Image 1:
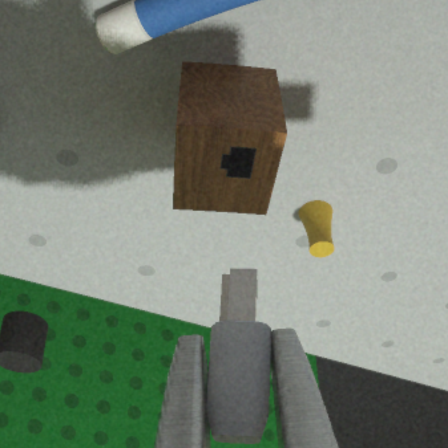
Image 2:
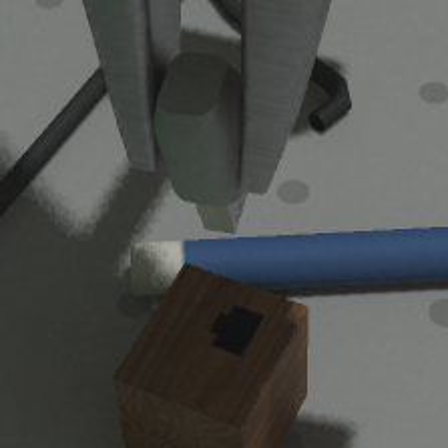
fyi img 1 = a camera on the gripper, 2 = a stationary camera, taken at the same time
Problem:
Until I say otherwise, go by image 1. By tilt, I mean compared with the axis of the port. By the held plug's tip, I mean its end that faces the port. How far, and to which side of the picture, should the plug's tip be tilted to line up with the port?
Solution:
4.4° to the left
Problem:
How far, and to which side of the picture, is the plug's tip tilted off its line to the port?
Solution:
4.4° to the right
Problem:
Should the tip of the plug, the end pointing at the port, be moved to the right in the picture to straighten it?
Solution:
No
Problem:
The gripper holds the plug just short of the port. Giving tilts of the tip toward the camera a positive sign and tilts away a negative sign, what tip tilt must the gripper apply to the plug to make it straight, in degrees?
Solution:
-9.2°
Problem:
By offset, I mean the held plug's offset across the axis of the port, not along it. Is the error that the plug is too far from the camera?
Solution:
Yes
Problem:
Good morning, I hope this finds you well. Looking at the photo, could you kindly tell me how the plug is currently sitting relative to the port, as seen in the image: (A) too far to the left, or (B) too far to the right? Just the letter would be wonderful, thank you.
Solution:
A
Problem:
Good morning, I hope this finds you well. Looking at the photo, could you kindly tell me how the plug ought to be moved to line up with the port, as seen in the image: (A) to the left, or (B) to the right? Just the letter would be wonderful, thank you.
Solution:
B
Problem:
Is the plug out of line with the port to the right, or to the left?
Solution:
left
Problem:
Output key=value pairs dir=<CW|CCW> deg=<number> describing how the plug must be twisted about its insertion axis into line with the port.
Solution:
dir=CW deg=9.4
